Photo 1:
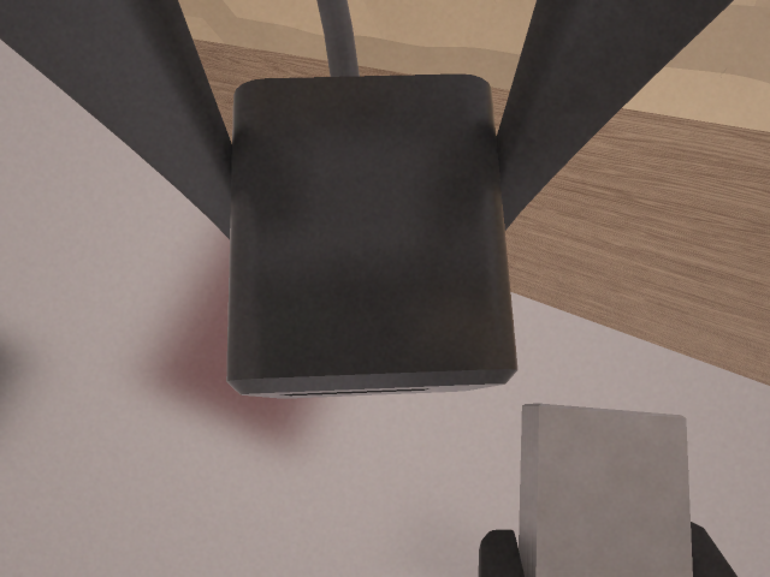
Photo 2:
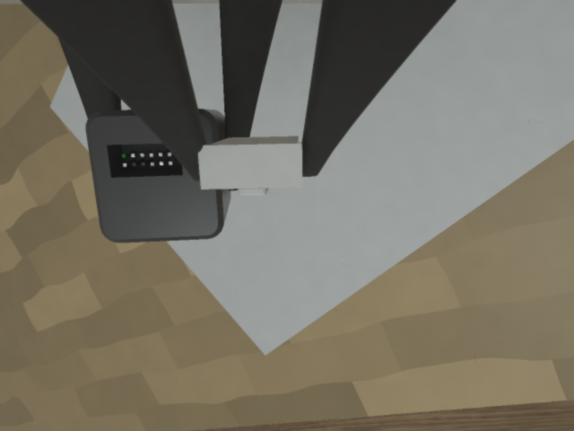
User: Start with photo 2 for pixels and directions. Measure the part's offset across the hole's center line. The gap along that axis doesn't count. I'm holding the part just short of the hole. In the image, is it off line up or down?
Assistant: up
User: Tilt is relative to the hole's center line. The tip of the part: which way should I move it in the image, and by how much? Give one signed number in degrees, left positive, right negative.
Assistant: 6.9°
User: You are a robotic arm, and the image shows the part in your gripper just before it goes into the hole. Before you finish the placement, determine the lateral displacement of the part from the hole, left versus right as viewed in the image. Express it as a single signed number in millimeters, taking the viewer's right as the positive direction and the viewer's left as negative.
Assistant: +26 mm
